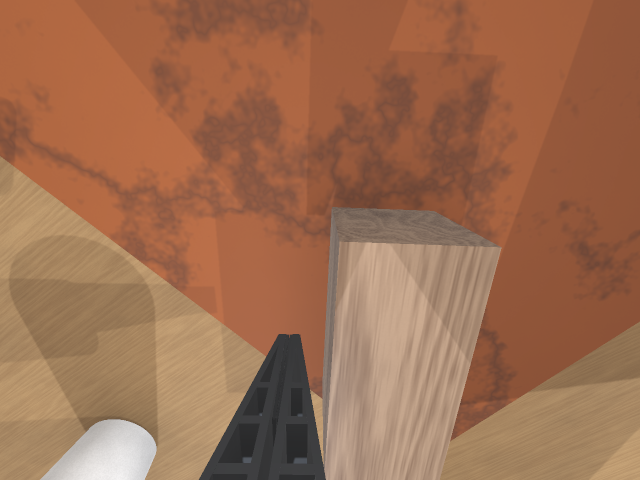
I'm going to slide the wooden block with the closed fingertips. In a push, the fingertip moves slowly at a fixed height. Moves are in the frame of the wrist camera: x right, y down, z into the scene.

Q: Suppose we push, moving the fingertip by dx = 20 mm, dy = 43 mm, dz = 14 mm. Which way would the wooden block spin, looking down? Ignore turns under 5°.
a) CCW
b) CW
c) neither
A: a

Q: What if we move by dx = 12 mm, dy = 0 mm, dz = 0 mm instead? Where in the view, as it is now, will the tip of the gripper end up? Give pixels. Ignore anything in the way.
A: (318, 350)

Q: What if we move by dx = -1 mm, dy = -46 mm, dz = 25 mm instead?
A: (293, 236)

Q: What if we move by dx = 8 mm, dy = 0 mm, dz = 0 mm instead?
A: (309, 350)

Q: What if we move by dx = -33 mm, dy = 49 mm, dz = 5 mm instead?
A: (212, 461)

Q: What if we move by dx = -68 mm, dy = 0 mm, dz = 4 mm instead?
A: (127, 346)

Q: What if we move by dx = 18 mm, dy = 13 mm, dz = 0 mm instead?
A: (334, 383)
